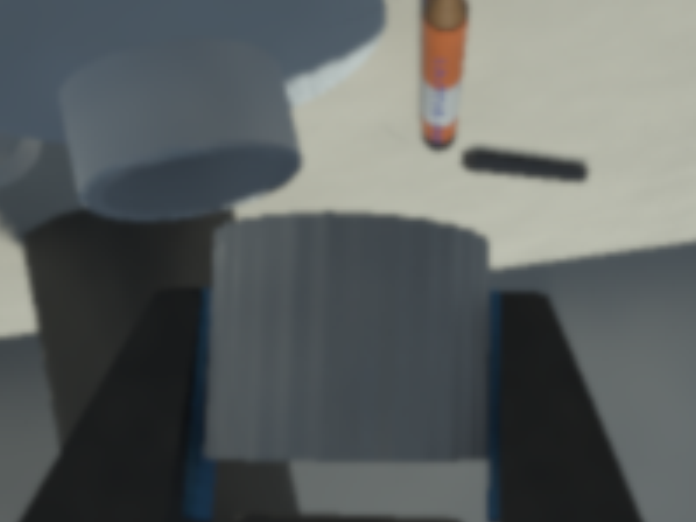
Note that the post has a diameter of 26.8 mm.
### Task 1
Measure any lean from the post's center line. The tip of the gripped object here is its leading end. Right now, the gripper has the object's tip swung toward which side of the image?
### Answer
Right
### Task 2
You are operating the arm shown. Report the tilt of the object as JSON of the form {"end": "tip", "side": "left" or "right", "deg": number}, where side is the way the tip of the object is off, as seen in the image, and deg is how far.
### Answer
{"end": "tip", "side": "right", "deg": 14}
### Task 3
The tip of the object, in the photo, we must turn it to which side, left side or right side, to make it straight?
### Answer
left
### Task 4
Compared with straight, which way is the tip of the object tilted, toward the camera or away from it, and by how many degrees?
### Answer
Toward the camera, 3°
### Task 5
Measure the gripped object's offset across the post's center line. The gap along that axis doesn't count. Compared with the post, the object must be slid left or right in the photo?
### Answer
Left
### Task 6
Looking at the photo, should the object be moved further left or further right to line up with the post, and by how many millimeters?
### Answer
Further left, 17.2 mm
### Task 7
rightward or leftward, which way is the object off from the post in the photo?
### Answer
rightward
